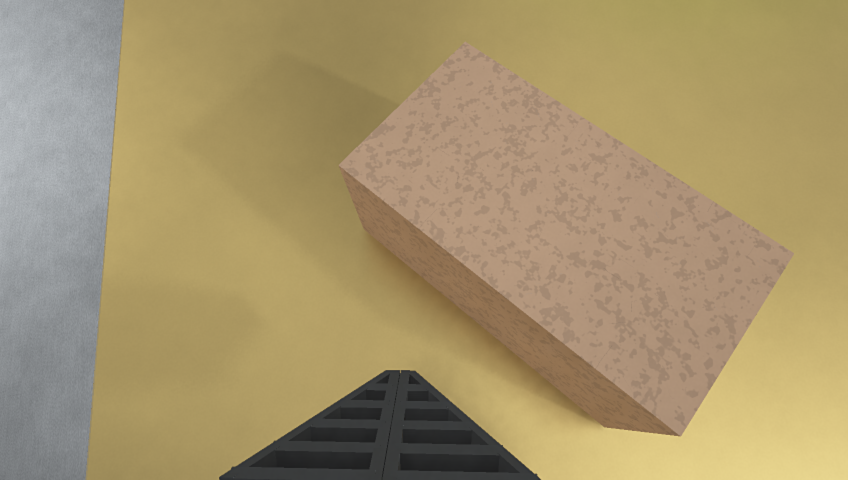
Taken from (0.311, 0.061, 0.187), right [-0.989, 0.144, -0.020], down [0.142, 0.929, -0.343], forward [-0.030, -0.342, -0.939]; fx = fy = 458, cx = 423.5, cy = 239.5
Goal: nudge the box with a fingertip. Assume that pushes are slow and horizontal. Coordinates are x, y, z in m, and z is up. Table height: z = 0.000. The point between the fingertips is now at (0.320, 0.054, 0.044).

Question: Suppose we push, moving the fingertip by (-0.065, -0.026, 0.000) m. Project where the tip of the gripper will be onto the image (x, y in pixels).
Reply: (589, 269)

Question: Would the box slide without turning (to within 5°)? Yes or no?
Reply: No

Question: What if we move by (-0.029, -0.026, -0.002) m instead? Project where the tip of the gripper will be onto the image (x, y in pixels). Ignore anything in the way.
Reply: (480, 287)

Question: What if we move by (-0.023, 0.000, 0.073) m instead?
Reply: (520, 337)

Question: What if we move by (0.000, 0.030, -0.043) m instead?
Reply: (419, 475)
